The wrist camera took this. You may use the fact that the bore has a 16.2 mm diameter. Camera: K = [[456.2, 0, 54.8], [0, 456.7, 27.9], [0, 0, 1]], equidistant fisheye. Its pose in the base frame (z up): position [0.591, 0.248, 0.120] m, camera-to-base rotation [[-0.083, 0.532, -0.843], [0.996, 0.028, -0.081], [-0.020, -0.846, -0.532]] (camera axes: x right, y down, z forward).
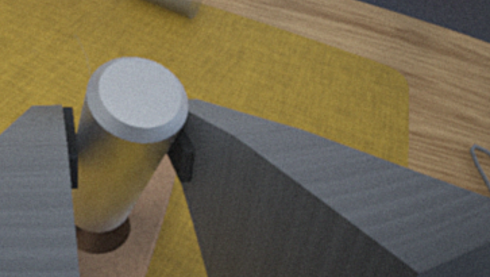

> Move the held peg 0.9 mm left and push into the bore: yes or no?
No. That move goes the wrong way. Swing the held peg's top 7.5° left and 13.5° away from the camera, pivoting on its tip. Move the held peg 0.9 mm right. Then push it straight in.
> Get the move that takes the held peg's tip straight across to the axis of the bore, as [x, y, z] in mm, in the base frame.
[0.5, 0.9, 0.0]
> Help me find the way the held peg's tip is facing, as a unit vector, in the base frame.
[-0.24, -0.12, -0.96]
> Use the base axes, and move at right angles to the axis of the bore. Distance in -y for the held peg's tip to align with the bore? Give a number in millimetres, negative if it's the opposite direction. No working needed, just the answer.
-0.9
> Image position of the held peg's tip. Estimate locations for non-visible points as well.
[95, 201]
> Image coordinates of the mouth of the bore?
[97, 225]
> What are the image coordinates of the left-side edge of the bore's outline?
[64, 223]
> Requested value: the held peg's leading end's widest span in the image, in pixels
55 px
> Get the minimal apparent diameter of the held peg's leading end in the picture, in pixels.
50 px
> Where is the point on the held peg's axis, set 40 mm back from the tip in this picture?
[135, 104]
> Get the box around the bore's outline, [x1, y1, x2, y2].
[63, 199, 130, 254]
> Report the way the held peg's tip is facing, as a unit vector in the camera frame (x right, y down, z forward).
[-0.08, 0.69, 0.72]
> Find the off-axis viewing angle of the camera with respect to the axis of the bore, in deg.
33.2°
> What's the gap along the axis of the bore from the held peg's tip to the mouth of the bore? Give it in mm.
9.4 mm
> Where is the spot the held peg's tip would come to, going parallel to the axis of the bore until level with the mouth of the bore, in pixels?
[93, 224]
